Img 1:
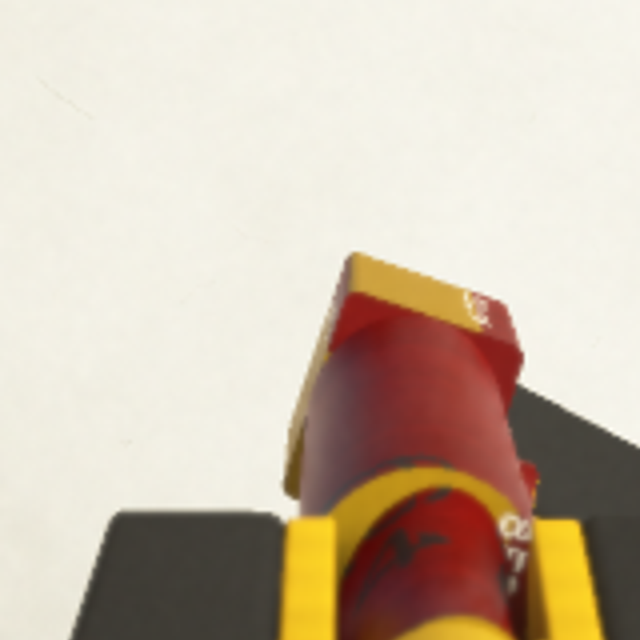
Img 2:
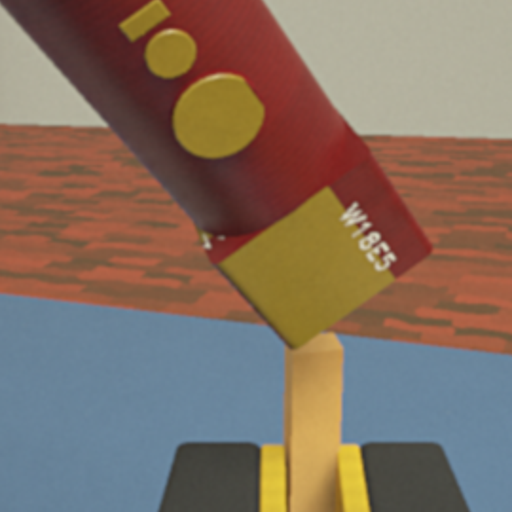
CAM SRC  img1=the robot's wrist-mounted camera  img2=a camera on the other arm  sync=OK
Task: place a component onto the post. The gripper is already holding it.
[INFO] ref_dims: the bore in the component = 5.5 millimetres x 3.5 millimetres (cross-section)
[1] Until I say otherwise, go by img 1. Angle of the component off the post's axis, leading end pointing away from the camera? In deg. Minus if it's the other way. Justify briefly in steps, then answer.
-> Leading end at (398, 370)
30 mm back along its center line: (411, 512)
If it were straight, that would be at (399, 184)
The difference has a component of 287.4 px toward the camera
At about 15.76 px/mm, that's 287.4 / 15.76 = 18.2 mm
Its tail end leans asin(18.2 / 30) = 37° that way, so its leading end points away from the camera
So: 37
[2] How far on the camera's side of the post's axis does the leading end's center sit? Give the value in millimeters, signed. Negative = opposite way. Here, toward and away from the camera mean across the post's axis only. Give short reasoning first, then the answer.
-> Img 1: leading end at (398, 370), post at (342, 410)
Img 2: leading end at (336, 257), post at (313, 343)
Let g be the gap along the axis, d the offset away from img 1's camera, and s the offset to the right in img 1
s ≈ 4.5 mm
In img 1 it looks 2.6 mm out along the axis: 0.35 g + 0.93 d - 0.04 s = 2.6
In img 2 it looks 7.5 mm out along the axis: 0.86 g + 0.32 d - 0.4 s = 7.5
Solving: g = 11.3 mm, d = -1.3 mm
So: 1.3
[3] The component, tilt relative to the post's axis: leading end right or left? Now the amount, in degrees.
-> 0 degrees
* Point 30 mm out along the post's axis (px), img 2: (320, 42)
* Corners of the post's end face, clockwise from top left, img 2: (284, 338), (333, 332), (343, 348), (292, 355)
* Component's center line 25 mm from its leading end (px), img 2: (184, 60)
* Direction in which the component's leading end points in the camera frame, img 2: [0.49, 0.68, 0.54]
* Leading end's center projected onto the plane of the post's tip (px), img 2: (332, 368)
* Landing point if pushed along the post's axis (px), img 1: (398, 424)
